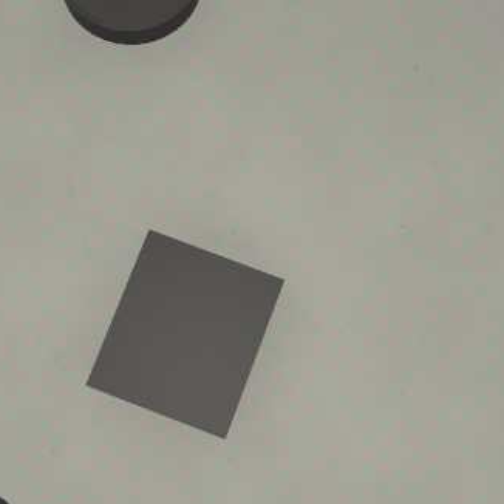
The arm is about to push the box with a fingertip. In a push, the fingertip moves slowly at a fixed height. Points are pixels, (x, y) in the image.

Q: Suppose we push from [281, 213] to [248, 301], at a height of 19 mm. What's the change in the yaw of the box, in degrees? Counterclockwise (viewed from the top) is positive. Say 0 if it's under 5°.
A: -7
